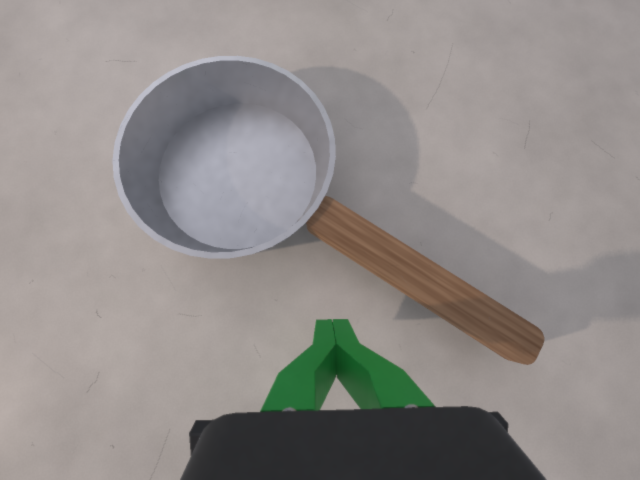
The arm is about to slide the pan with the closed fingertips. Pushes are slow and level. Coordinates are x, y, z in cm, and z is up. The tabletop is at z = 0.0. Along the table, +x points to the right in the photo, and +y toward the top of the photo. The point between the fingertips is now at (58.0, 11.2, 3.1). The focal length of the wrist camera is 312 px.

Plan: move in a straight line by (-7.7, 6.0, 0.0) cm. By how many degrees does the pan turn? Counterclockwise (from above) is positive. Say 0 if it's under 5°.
-28

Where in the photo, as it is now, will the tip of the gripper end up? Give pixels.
(196, 225)

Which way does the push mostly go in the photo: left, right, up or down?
left

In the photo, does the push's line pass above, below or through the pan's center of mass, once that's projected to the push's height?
Below it

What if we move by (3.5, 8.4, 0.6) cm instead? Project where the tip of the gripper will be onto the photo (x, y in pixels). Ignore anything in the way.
(392, 183)

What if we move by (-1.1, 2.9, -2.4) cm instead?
(312, 283)

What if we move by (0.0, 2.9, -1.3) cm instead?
(330, 281)

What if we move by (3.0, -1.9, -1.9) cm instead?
(382, 366)

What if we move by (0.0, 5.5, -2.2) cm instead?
(329, 242)
